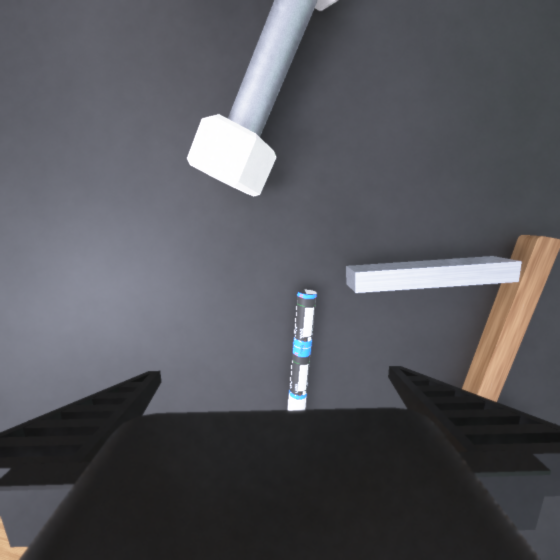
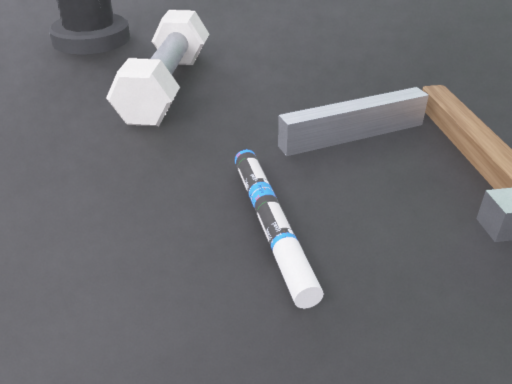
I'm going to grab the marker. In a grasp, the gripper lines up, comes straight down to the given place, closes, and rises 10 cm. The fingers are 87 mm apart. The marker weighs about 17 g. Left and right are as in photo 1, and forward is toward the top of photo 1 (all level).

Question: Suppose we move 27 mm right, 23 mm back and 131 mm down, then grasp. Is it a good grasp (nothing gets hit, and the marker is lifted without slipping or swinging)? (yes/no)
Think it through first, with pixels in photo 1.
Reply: Open fingertips: (256, 312) and (355, 310)
Their height above the table: 7 mm
Way in: clear.
The fingers overlap it by 9 mm from their tips.
Width at the pads: 15 mm
Once gripped, the pads press on it about 5° from head-on.
Weight: about 17 g
Center of mass: (300, 366), 52 mm horizontally from the middle of where it's gripped
The pads can hold that.
Answer: yes
